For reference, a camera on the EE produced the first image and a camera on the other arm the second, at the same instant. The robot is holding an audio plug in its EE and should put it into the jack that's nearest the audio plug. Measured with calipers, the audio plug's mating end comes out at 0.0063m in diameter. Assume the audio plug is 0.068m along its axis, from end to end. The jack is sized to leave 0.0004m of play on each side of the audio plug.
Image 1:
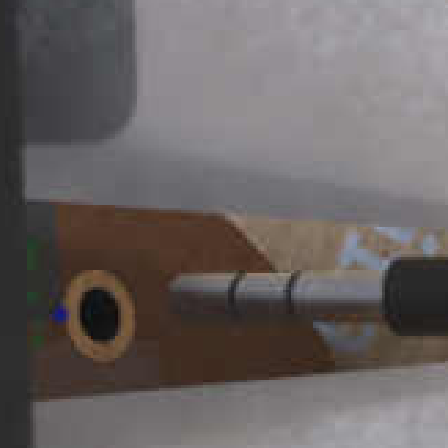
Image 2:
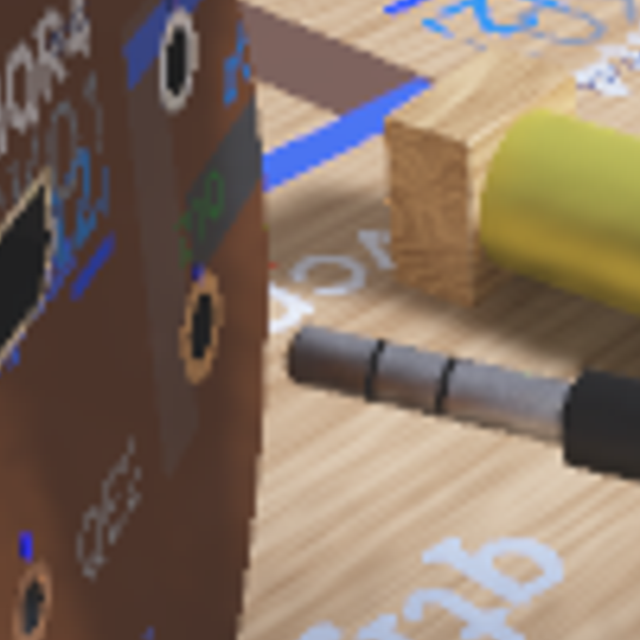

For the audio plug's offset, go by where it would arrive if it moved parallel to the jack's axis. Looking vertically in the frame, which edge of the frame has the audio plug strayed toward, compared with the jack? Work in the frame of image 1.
The top edge

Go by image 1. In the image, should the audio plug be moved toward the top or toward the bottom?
Bottom

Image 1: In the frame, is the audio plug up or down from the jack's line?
It's up from the line in the frame.

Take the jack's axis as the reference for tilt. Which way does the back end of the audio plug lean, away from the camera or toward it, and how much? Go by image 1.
Away from the camera, 3 degrees.

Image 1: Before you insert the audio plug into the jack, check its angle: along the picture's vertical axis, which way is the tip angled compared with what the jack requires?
Up

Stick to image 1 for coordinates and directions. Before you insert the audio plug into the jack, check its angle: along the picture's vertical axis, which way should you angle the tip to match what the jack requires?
Down

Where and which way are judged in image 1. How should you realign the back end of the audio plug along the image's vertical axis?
Tilt it up

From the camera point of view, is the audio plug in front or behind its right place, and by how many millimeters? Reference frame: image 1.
Behind, 2.7 mm
